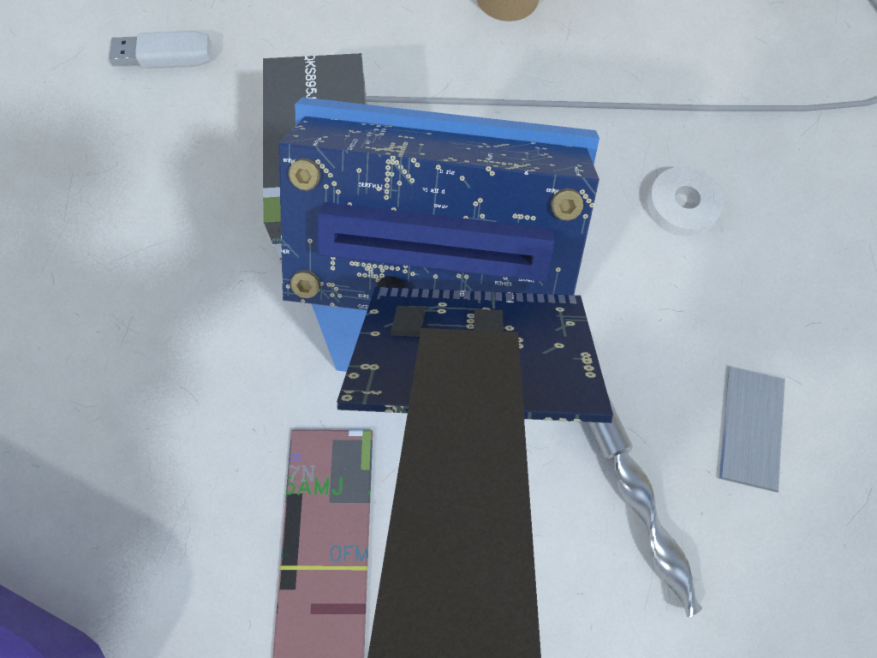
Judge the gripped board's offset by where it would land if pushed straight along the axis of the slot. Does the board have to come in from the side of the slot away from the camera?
Yes

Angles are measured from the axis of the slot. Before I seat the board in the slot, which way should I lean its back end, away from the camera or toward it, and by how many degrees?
Away from the camera, by 2 degrees.

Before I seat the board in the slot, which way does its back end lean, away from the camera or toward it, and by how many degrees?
Toward the camera, by 2 degrees.

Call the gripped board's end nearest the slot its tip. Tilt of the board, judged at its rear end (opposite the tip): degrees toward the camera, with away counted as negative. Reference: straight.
2°

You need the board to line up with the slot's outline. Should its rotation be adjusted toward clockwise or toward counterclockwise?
It should be adjusted toward clockwise.

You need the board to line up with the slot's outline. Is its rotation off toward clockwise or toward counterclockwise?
It's off toward counterclockwise.

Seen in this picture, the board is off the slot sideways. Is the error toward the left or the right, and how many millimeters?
Toward the right, 9.6 mm

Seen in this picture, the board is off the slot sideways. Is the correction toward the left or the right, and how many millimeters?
Toward the left, 9.6 mm

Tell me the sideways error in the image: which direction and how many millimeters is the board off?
Right, 9.6 mm
